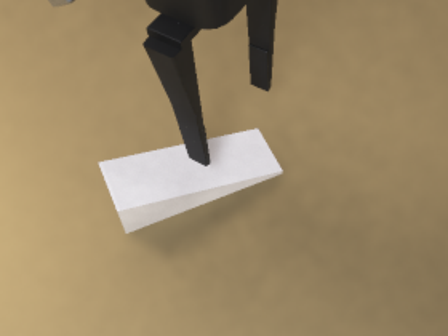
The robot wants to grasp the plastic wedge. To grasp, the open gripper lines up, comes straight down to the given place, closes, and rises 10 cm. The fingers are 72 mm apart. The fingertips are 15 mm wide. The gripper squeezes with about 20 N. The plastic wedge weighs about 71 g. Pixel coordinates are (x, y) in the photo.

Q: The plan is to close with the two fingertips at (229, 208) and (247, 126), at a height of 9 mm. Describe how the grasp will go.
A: It slips out of the fingers as they lift.
